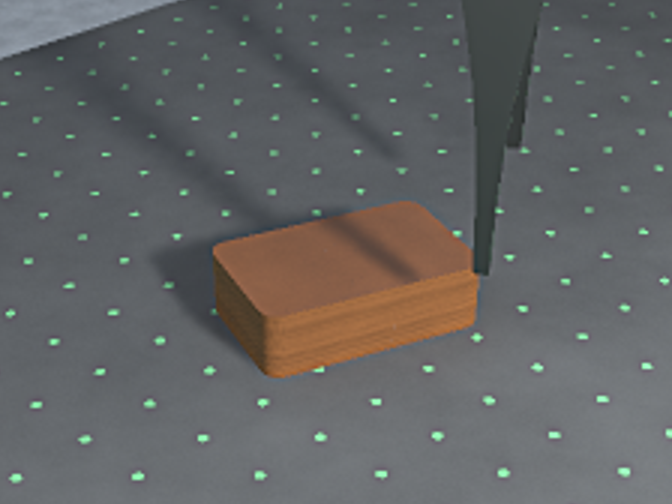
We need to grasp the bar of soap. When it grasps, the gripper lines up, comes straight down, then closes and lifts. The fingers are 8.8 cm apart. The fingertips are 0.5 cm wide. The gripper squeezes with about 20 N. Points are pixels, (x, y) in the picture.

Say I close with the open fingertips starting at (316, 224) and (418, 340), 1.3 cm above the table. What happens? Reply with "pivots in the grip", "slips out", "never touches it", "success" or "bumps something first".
success
